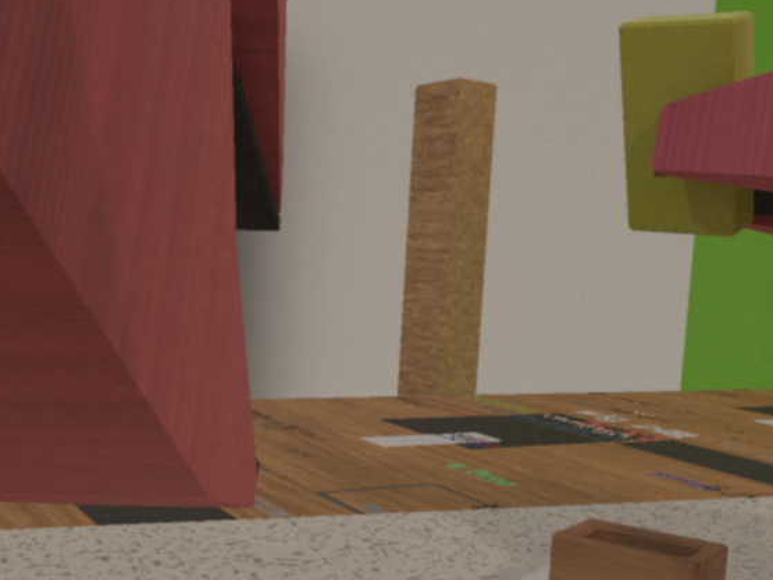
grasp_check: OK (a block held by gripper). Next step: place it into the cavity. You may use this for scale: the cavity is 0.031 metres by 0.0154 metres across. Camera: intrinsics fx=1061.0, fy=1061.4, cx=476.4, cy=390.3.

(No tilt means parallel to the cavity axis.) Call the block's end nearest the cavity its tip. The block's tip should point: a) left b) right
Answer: a

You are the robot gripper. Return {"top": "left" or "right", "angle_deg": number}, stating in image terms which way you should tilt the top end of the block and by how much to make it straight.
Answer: {"top": "right", "angle_deg": 6.5}

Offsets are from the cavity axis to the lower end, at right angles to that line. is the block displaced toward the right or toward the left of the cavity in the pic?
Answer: toward the right

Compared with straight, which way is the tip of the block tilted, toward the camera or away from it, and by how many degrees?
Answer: Away from the camera, 18.8°
